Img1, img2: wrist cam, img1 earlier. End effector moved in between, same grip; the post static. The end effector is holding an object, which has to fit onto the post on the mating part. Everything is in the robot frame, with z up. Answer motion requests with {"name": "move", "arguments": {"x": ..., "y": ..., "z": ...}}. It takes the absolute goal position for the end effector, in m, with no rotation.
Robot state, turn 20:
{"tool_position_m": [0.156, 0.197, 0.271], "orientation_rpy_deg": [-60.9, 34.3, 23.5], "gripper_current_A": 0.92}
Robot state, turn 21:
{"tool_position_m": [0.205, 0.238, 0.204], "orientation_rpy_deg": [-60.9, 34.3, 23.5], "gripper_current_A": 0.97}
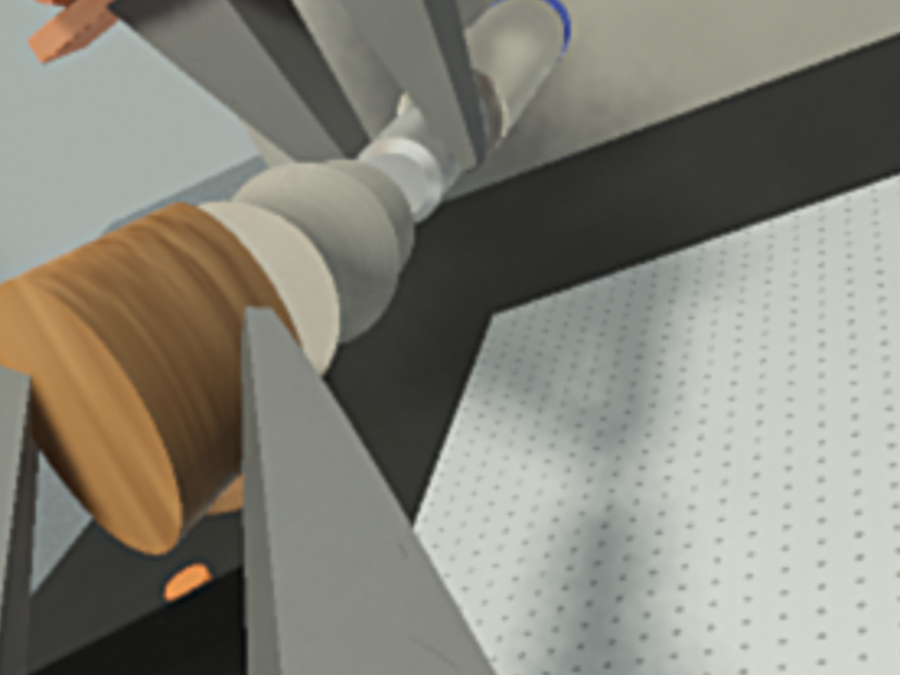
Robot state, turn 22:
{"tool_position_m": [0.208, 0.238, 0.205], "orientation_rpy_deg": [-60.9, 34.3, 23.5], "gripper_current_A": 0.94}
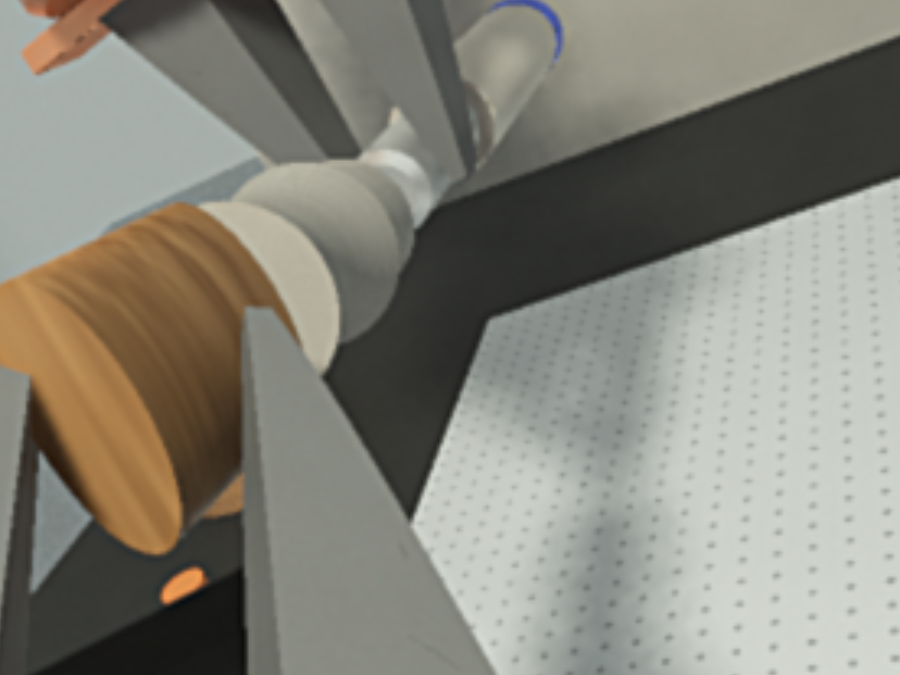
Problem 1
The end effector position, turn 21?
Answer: [0.205, 0.238, 0.204]
